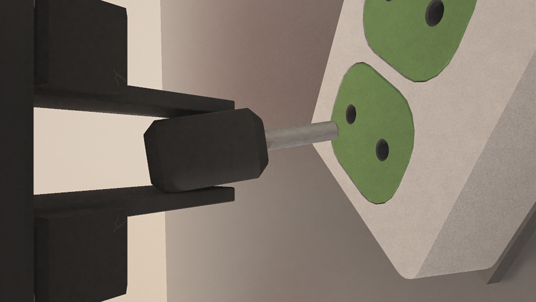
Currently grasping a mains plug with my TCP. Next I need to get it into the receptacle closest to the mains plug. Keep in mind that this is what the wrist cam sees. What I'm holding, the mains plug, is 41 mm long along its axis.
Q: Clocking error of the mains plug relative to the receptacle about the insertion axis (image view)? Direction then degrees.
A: CCW 34 deg
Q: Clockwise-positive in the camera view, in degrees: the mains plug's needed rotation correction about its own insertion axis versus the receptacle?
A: 34°
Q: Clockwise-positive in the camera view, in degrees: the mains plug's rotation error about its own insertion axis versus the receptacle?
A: -34°
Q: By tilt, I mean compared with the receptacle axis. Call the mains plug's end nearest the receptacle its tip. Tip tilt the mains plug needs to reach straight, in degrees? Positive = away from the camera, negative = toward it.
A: +6°
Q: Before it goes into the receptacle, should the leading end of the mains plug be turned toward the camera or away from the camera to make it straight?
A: away
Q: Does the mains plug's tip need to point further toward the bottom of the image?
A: Yes
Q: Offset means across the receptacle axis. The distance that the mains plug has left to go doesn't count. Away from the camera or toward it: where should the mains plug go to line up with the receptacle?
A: Away from it
